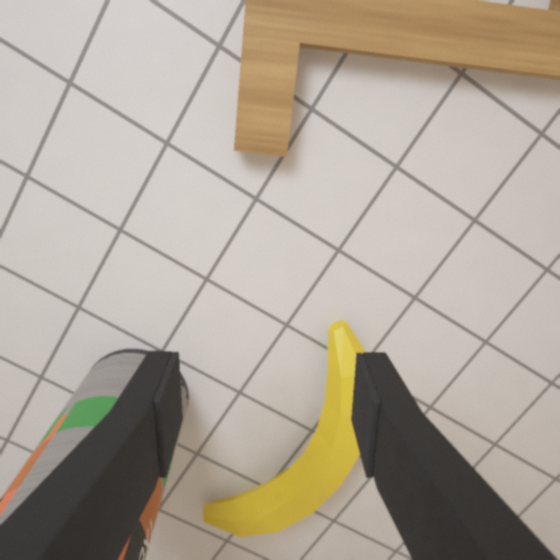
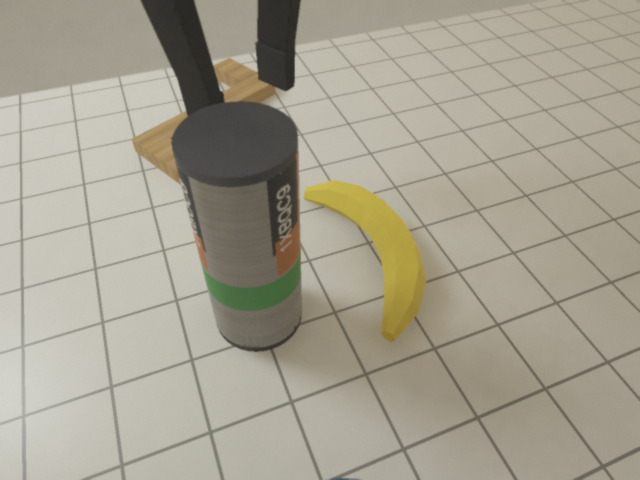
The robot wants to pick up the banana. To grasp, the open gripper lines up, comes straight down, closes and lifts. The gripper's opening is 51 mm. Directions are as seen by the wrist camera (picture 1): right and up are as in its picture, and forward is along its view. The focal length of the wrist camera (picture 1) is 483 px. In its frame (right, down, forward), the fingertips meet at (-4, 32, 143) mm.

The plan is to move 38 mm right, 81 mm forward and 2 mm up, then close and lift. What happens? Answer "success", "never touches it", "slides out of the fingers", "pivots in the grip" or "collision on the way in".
slides out of the fingers

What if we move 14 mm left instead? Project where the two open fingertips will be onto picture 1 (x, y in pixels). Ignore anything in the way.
(134, 385) and (305, 386)

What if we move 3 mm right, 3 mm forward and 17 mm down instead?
(194, 439) and (362, 439)

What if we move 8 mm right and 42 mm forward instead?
(223, 361) and (356, 362)

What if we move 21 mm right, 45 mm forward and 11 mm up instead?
(258, 333) and (389, 334)
